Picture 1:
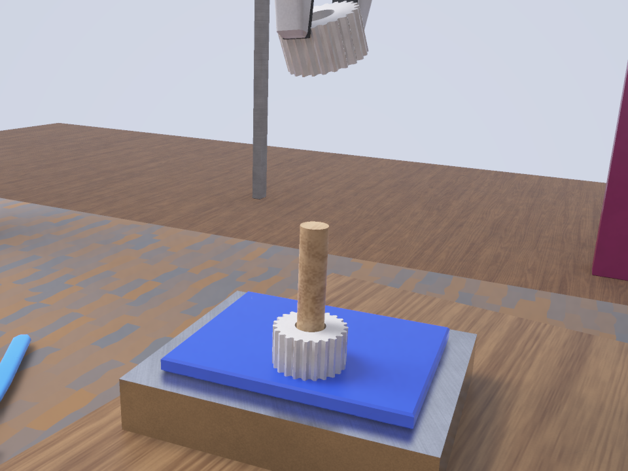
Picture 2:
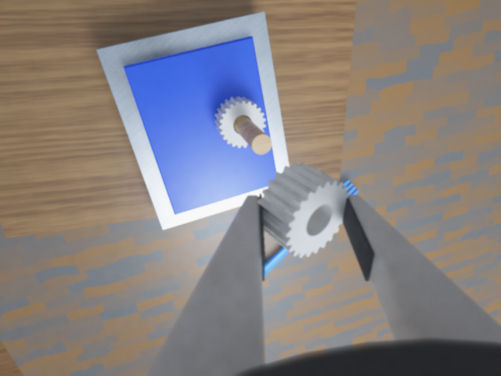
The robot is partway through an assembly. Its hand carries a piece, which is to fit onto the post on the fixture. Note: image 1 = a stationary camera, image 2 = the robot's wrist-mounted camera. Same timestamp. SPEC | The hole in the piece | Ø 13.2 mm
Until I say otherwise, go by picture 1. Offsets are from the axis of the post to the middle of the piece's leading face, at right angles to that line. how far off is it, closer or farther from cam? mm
farther, 8 mm

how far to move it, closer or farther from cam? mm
closer, 8 mm

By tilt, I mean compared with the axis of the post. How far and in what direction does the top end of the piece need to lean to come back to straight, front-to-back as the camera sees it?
16° away from the camera

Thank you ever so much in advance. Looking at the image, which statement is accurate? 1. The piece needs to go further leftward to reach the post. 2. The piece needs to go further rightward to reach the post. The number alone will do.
1

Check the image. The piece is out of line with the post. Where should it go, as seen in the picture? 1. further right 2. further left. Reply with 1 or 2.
2

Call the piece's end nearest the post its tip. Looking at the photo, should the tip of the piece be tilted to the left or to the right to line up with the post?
To the left.

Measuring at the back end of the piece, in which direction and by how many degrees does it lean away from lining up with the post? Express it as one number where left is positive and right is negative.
+16°

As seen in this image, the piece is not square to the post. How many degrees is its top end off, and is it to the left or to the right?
16 degrees, to the left
